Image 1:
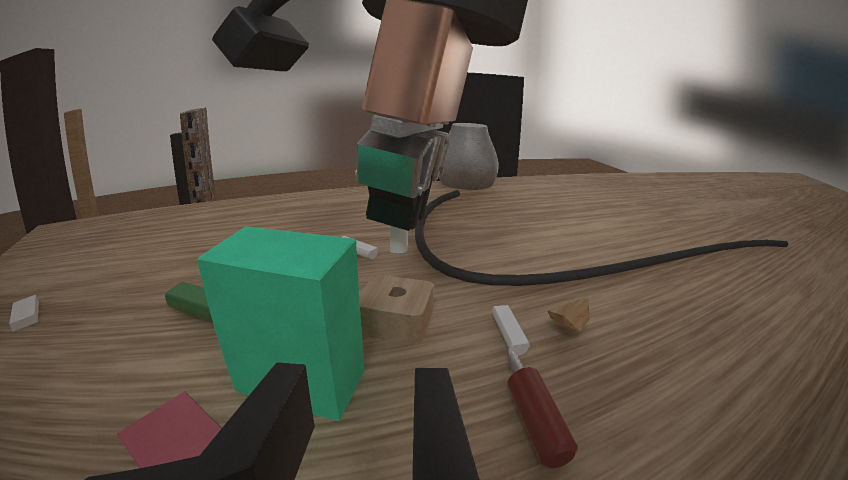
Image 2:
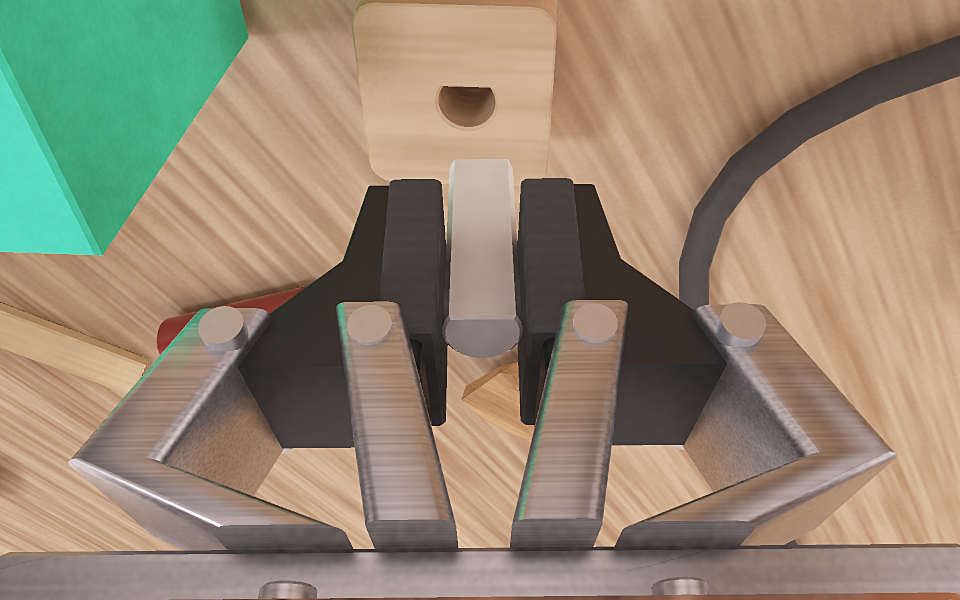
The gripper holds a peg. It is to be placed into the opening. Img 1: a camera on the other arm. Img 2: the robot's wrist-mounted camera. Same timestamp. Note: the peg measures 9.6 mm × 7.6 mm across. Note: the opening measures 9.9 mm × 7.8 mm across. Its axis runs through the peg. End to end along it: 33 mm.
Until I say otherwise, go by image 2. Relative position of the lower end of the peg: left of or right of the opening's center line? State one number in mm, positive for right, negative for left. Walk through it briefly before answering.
Tip at (481, 173), opening at (466, 103)
Gap along the axis ≈ 20.8 mm
Pushed straight in, it lands at (490, 103)
Its miss has a component of 23.3 px right
Scale that way ≈ 5.83 px/mm
Offset = 23.3 / 5.83 = 4.0 mm
Answer: 4.0
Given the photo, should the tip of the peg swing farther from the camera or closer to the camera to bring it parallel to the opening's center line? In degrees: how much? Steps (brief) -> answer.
If it were straight, the peg would be seen about 35° from end-on
It's seen about 35° from end-on
Its tail end leans 35 - 35 = 0°
Answer: 0 deg
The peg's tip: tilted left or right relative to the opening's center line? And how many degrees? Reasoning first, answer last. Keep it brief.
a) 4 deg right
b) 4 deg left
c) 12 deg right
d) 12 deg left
Tip at (481, 173)
30 mm back along its center line: (482, 314)
If it were straight, that would be at (463, 314)
The difference has a component of 19.0 px right
At about 8.17 px/mm, that's 19.0 / 8.17 = 2.3 mm
Its tail end leans asin(2.3 / 30) = 4° that way, so its tip points left
Answer: b
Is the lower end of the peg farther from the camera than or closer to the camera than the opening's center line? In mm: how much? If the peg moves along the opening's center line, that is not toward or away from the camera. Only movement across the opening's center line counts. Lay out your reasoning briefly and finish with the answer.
Image 2: tip at (481, 173), opening at (466, 103)
Image 1: tip at (397, 250), opening at (396, 291)
Let g be the gap along the axis, d the offset away from image 2's camera, and s the offset to the right in image 2
s ≈ 4.0 mm
In image 2 it looks 9.6 mm out along the axis: 0.5 g + 0.86 d - 0.03 s = 9.6
In image 1 it looks 19.8 mm out along the axis: 0.86 g - 0.21 d + 0.47 s = 19.8
Solving: g = 20.7 mm, d = -0.7 mm
Answer: Closer, 0.7 mm
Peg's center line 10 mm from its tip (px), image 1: (398, 230)
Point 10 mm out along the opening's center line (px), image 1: (396, 273)
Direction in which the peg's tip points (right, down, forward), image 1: [-0.03, 0.95, 0.31]
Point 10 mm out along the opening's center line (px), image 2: (461, 134)
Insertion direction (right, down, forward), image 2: [0.07, -0.69, 0.72]
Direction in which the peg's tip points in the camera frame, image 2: [-0.01, -0.69, 0.72]
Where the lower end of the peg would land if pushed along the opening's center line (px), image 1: (397, 287)
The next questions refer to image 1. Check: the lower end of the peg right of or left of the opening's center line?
Right
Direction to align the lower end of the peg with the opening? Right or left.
Left
